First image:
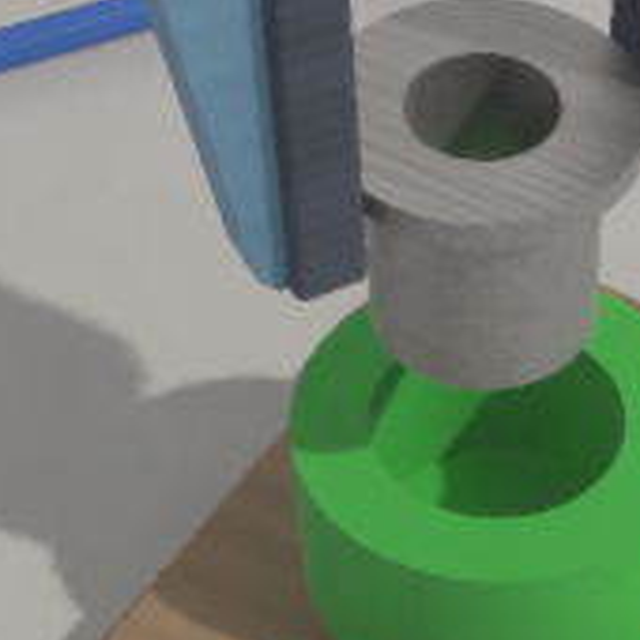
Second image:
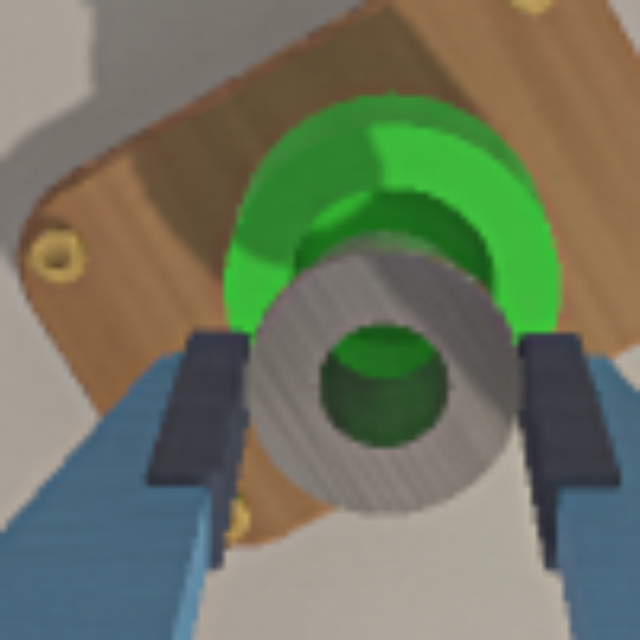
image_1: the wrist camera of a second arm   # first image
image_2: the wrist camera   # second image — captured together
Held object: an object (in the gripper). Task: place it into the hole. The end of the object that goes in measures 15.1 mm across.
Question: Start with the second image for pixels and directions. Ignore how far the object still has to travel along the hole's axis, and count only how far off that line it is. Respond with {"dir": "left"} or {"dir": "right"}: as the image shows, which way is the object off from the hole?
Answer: {"dir": "left"}
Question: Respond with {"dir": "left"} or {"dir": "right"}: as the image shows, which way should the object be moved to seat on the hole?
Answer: {"dir": "right"}
